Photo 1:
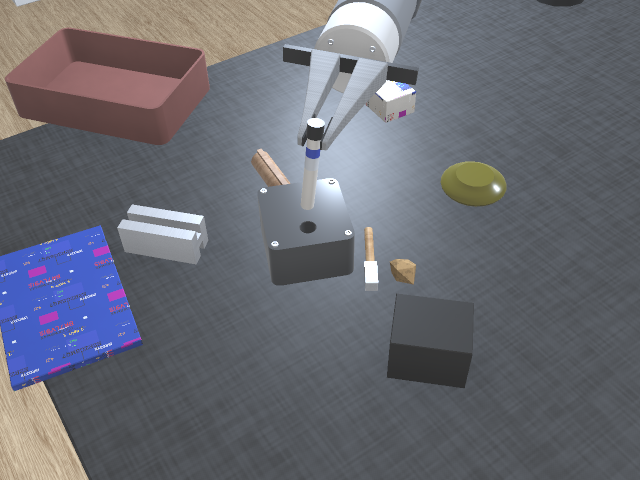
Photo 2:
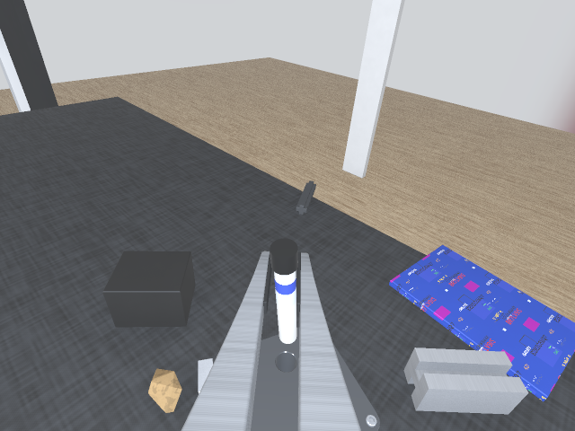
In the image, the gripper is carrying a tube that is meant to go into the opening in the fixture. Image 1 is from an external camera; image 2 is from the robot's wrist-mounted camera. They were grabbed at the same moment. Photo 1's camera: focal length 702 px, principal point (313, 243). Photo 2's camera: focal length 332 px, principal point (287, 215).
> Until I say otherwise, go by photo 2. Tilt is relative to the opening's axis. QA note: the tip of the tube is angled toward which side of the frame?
Right

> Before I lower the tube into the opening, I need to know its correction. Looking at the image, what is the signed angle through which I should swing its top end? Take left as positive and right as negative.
-5°

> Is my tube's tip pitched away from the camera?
Yes.

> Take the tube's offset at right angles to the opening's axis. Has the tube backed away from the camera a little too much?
Yes

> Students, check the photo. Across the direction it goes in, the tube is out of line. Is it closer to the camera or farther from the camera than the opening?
Farther

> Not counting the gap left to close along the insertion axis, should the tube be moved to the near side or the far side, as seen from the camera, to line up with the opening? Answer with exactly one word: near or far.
near
